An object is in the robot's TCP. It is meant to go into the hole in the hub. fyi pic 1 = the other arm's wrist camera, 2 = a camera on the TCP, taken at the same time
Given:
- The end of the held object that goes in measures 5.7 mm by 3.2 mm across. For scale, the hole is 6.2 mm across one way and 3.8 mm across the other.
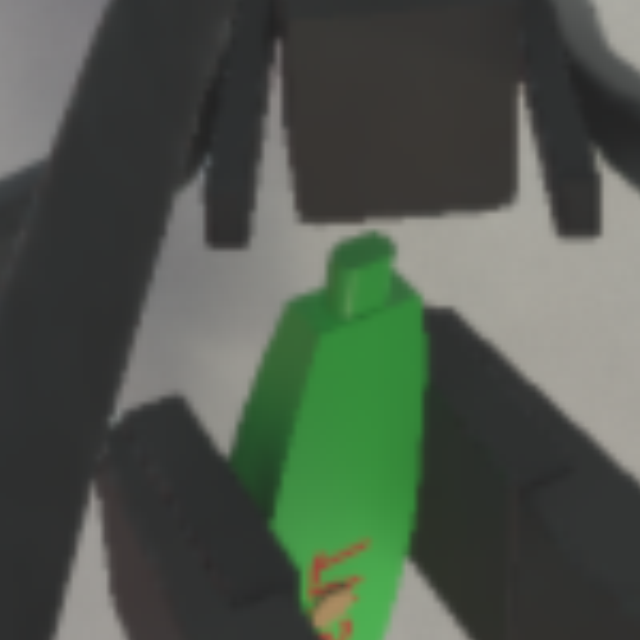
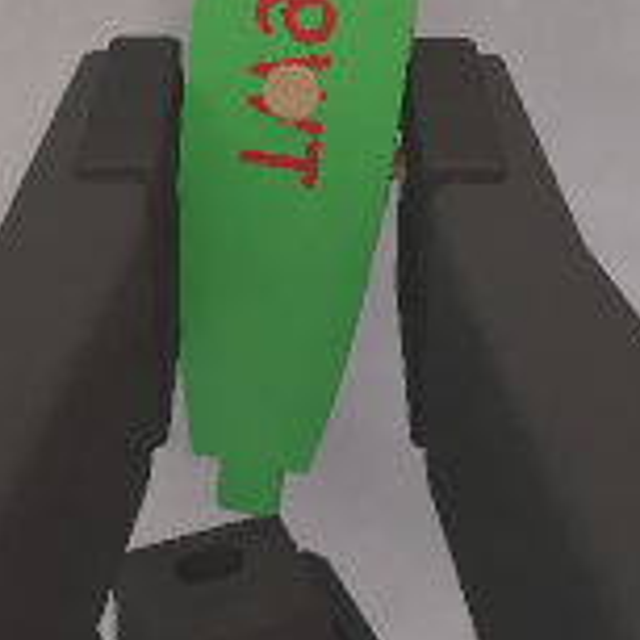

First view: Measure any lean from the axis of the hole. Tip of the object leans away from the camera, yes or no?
No

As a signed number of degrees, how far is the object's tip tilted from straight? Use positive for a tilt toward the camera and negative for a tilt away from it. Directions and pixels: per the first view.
+3.9°

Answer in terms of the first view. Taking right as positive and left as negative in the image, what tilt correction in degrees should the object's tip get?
-9.3°

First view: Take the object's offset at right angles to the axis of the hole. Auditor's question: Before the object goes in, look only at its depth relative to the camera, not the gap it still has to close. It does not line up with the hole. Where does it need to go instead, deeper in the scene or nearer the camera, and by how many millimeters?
Deeper in the scene, 1.1 mm

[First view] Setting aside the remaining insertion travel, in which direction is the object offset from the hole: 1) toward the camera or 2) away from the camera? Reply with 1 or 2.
1

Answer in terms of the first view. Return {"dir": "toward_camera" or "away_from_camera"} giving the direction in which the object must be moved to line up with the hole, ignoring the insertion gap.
{"dir": "away_from_camera"}

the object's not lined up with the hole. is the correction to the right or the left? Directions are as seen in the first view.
to the right

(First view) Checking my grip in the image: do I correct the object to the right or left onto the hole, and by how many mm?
Right, 3.2 mm
